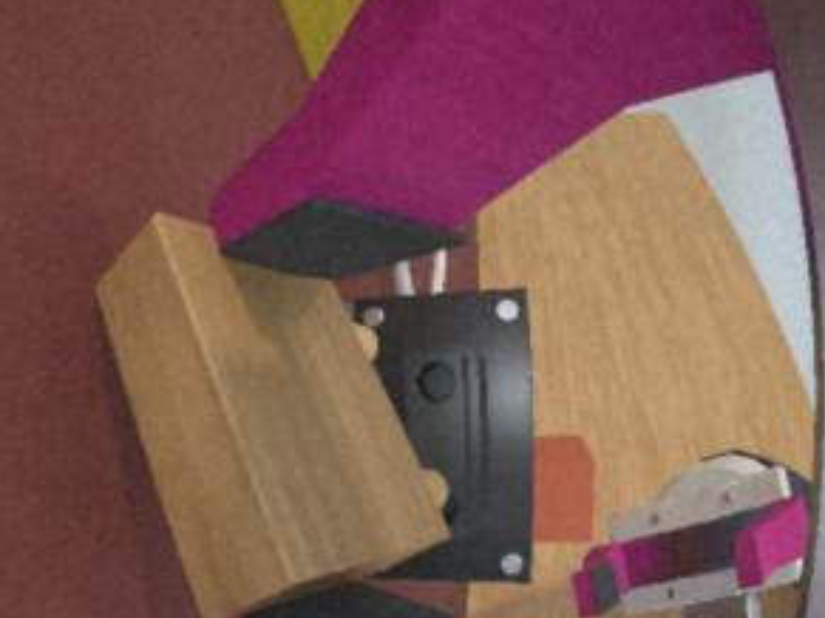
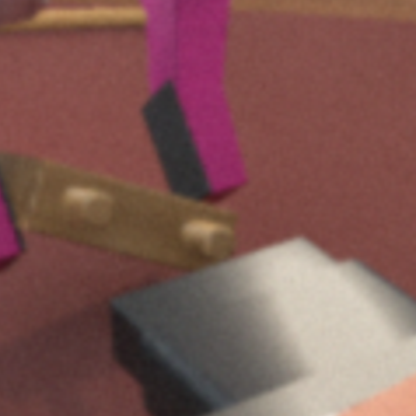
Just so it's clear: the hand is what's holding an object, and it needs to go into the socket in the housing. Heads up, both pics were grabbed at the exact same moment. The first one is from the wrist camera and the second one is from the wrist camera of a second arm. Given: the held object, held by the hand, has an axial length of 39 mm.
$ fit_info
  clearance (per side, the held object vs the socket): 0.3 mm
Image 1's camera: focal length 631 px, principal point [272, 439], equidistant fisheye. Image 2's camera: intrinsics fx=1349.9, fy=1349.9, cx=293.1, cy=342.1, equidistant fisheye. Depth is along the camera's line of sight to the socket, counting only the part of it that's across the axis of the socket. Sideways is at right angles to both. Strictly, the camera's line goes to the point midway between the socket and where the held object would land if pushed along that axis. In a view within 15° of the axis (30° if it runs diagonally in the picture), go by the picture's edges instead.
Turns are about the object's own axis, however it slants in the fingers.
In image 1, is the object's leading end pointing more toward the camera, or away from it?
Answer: Away

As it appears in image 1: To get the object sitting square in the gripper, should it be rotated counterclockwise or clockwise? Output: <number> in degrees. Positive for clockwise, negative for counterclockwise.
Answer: 30

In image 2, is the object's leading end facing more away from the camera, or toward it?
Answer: Toward
